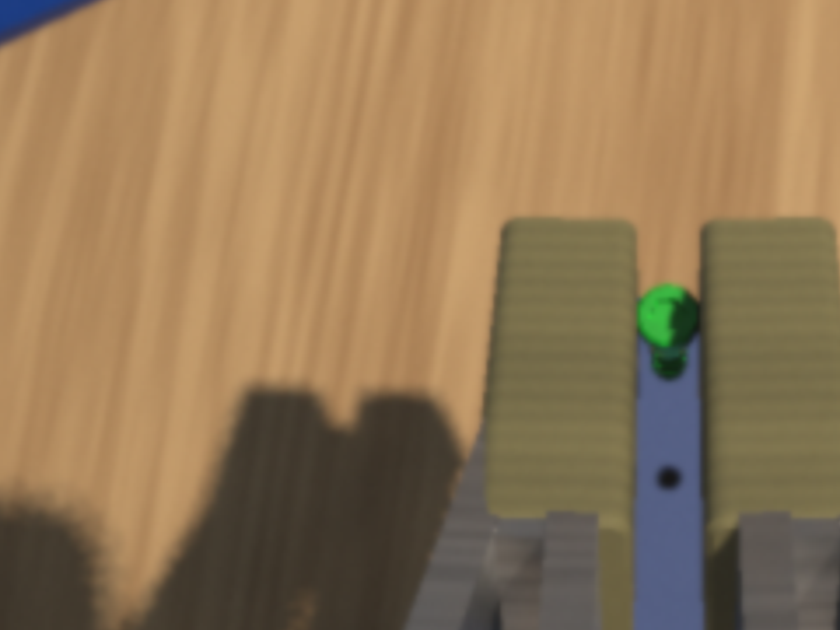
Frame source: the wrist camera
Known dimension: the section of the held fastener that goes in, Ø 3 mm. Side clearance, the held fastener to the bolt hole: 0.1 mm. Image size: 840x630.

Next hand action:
It's lined up and straight, so slide it straight in.
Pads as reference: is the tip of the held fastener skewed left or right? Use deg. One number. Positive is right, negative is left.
0
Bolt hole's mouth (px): [668, 478]
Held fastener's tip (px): [669, 364]
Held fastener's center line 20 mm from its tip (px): [668, 316]
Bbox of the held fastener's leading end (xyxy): [650, 346, 687, 381]
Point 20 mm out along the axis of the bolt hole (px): [668, 458]
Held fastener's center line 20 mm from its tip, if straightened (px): [669, 316]
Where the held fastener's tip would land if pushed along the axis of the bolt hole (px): [668, 478]
